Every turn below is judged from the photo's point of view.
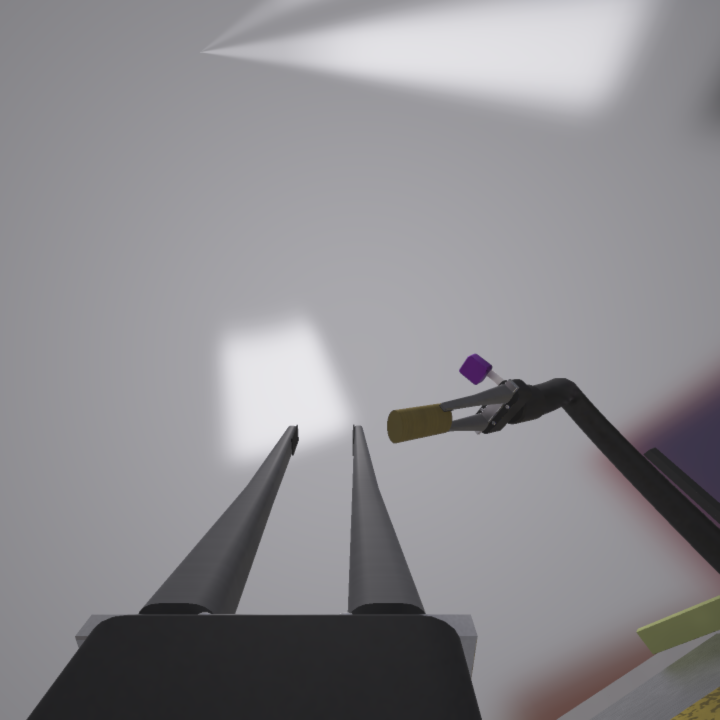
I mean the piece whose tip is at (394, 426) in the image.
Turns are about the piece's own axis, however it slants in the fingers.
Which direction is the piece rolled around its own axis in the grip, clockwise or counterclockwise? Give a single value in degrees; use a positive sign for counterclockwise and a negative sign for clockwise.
26
